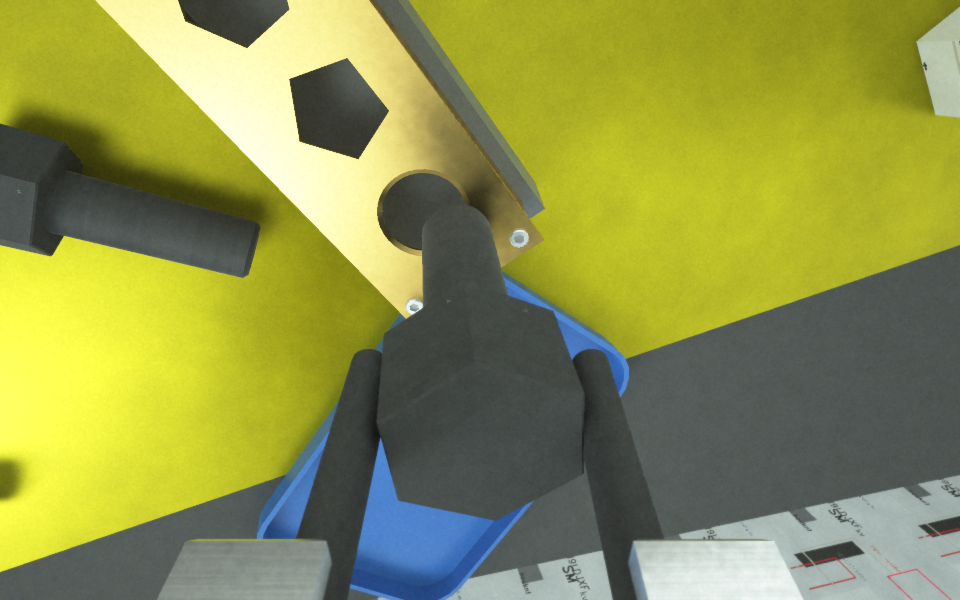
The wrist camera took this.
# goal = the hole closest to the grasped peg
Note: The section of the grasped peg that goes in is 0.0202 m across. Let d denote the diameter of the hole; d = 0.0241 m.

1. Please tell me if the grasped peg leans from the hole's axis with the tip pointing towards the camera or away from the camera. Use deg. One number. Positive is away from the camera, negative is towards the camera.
0

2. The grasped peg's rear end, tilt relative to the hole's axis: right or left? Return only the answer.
right

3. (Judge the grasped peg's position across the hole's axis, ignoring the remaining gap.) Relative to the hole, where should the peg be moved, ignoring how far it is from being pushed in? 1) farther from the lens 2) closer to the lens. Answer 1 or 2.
2

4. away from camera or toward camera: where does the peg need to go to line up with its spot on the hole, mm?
toward camera, 5.5 mm
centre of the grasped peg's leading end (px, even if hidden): x=456, y=234
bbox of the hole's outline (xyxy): [382, 174, 466, 252]
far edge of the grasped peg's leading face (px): x=455, y=260
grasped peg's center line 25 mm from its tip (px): x=462, y=277
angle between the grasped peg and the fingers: 5°
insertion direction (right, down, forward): [-0.05, -0.53, 0.84]
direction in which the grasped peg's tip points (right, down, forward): [-0.10, -0.53, 0.84]

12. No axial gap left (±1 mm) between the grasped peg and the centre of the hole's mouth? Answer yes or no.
yes
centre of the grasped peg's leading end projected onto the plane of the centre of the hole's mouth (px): x=456, y=233
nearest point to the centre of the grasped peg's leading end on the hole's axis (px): x=424, y=215
